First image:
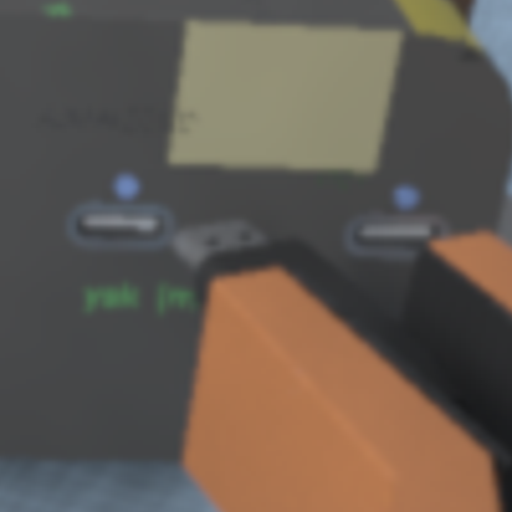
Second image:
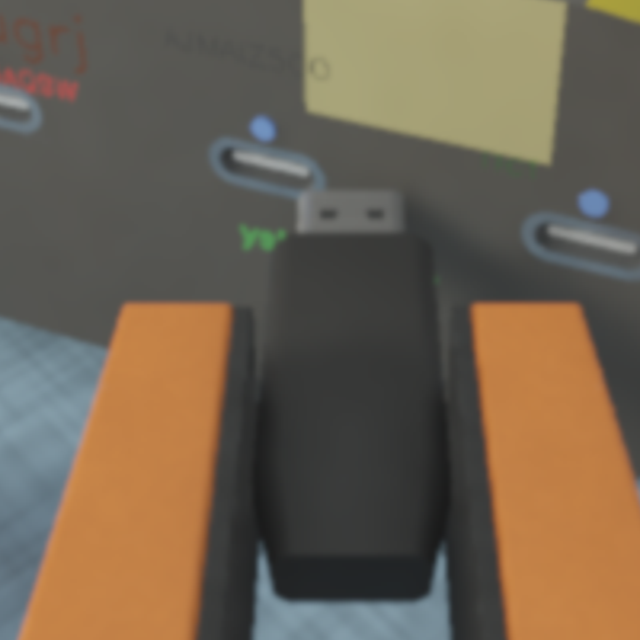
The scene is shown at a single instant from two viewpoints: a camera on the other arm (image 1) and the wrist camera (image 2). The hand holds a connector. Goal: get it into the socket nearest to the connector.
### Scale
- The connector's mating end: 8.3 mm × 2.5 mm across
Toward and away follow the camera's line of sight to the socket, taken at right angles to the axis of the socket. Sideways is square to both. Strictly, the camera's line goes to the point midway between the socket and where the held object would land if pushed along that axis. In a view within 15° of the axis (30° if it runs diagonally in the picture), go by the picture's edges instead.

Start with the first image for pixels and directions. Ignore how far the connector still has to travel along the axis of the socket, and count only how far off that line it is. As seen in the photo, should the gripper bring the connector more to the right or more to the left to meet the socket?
It should bring it more to the left.
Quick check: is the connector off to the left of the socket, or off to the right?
It's off to the right.
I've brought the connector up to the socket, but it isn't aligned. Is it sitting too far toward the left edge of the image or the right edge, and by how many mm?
The right edge, 7.6 mm
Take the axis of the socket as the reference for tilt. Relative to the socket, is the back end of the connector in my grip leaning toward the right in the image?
Yes
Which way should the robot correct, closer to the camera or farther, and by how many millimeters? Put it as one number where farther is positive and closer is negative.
-2.9 mm
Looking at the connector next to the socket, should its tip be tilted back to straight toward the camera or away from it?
Its tip should be tilted back away from the camera.
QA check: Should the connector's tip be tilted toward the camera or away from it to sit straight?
The tip should be tilted 9° away from the camera.
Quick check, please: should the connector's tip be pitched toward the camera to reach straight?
No
